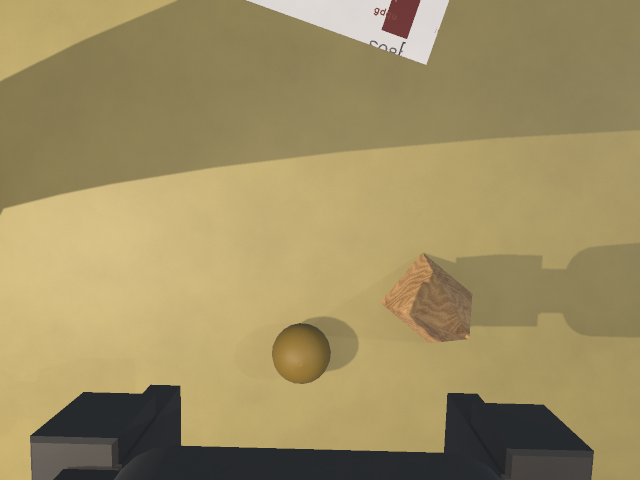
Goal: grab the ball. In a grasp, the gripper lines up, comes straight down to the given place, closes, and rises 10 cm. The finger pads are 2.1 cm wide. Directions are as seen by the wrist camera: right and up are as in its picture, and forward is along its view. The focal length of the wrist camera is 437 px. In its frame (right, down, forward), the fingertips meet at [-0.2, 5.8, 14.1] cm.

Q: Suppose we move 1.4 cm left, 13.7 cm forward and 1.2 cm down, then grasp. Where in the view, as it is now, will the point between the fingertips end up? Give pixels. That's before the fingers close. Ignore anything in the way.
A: [294, 350]

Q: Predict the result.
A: It's held firmly, and lifts cleanly.

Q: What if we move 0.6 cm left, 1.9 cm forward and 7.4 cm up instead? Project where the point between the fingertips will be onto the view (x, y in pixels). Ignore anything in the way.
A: [298, 197]

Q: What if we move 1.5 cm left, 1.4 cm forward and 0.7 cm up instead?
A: [271, 383]
